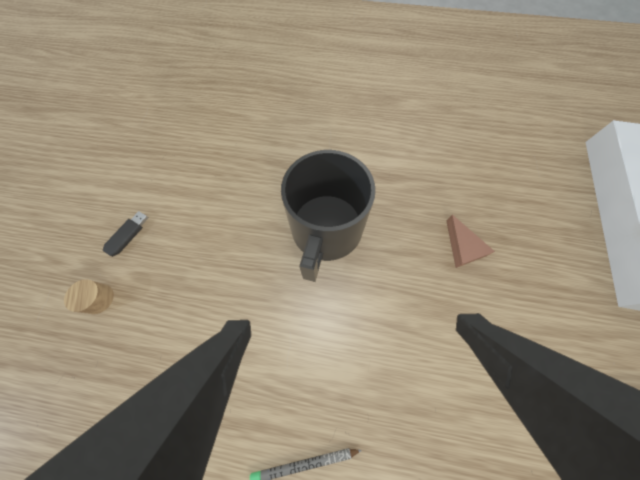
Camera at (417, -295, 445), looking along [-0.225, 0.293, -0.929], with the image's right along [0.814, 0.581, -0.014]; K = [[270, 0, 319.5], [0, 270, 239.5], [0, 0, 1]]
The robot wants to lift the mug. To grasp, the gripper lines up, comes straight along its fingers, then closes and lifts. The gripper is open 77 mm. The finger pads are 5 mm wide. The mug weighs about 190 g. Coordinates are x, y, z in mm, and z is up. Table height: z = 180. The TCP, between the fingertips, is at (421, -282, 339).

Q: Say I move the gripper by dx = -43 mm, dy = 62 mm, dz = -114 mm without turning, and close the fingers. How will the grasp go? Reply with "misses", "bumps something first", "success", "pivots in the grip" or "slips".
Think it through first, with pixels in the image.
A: Open fingertips: (293, 246) and (381, 243)
Their height above the table: 45 mm
Way in: clear.
The fingers overlap it by 26 mm from their tips.
Width at the pads: 19 mm
Once gripped, the pads press on it head-on.
Weight: about 190 g
Center of mass: (325, 218)
The pads can hold that.
Answer: success
